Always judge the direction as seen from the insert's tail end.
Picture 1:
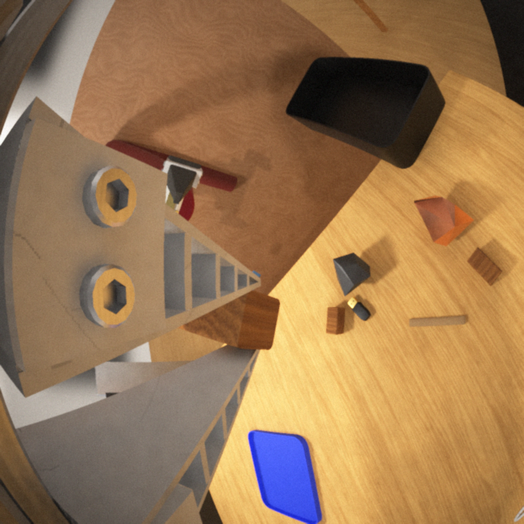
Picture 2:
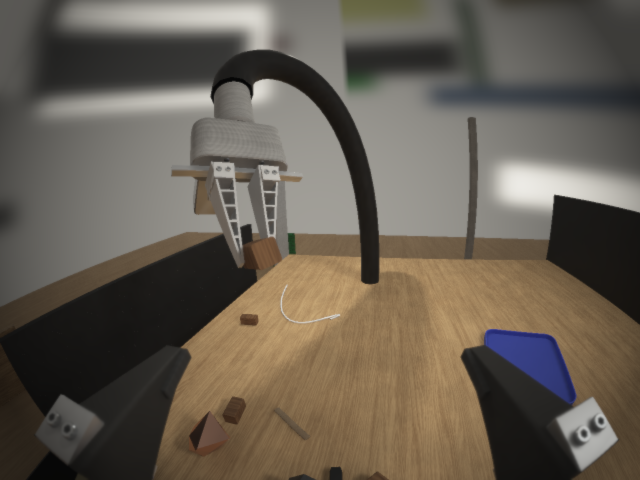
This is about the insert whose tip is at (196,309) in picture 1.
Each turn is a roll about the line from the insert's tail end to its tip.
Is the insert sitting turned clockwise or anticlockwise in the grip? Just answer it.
Clockwise

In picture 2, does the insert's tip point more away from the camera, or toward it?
Toward

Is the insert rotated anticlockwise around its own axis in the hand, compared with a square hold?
No

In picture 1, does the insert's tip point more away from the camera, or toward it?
Away
